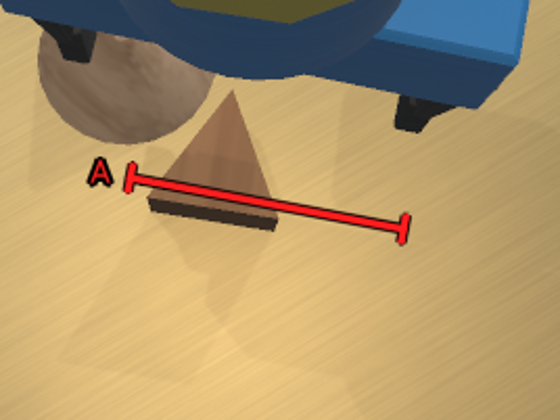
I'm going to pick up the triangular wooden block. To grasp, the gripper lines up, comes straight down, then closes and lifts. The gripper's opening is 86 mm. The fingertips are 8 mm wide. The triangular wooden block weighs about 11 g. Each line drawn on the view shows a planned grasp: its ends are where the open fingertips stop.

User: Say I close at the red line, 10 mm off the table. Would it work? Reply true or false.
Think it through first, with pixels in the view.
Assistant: Open fingertips: [130, 177] and [403, 229]
Way in: clear.
The fingers overlap it by 15 mm from their tips.
Width at the pads: 35 mm
Once gripped, the pads press on it about 5° from head-on.
Weight: about 11 g
Center of mass: [219, 176], 5 mm horizontally from the middle of where it's gripped
The pads can hold that.
Answer: true
